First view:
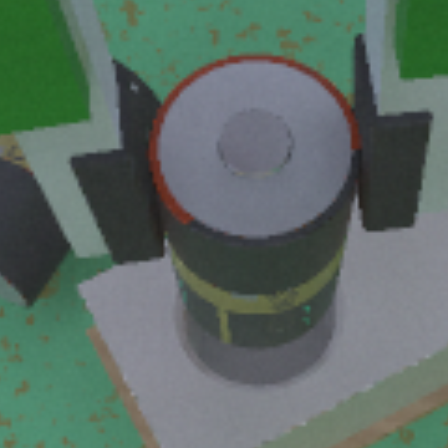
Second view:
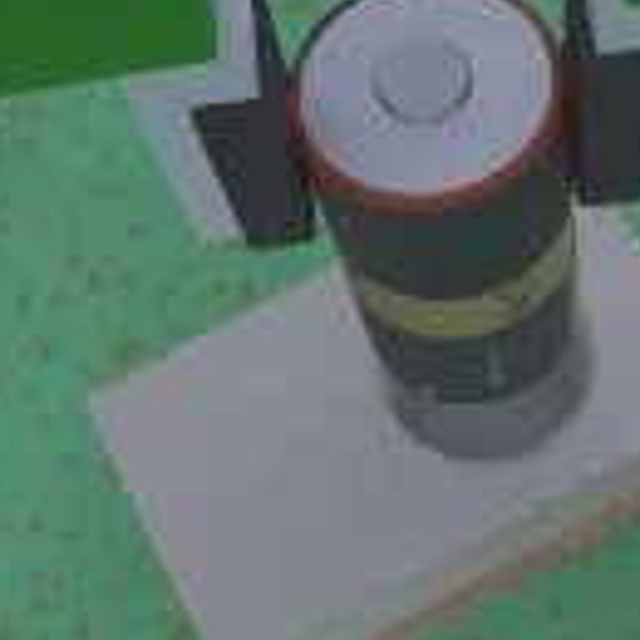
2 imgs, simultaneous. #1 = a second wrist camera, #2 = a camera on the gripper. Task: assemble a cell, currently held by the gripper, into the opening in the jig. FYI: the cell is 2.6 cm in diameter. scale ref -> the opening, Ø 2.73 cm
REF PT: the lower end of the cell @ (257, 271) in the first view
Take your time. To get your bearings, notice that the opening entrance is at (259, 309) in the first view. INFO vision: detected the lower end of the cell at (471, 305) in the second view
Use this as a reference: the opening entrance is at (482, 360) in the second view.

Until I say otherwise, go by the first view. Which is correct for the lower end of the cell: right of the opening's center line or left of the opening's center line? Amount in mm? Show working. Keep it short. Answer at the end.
Bottom at (257, 271), opening at (259, 309)
Gap along the axis ≈ 19.5 mm
Pushed straight in, it lands at (263, 312)
Its miss has a component of 3.8 px right
Scale that way ≈ 5.67 px/mm
Offset = 3.8 / 5.67 = 0.7 mm
=> right, 0.7 mm

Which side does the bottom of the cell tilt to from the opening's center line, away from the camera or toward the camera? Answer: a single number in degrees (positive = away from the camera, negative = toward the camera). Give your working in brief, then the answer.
Bottom at (257, 271)
50 mm back along its center line: (255, 146)
If it were straight, that would be at (234, 119)
The difference has a component of 28.5 px toward the camera
At about 7.15 px/mm, that's 28.5 / 7.15 = 4.0 mm
Its rear end leans asin(4.0 / 50) = 5° that way, so its bottom points away from the camera
=> 5

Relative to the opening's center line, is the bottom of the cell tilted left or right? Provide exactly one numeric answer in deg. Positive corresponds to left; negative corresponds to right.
2

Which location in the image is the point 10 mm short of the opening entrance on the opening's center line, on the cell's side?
(256, 289)

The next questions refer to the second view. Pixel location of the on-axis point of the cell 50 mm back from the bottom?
(424, 83)

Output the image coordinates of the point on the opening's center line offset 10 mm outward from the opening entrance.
(480, 335)

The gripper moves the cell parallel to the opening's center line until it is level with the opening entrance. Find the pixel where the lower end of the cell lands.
(477, 356)

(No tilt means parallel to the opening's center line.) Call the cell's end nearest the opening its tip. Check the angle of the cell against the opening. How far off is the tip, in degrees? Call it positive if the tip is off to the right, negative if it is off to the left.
+3°

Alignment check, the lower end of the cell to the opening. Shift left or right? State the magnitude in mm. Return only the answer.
right, 0.7 mm
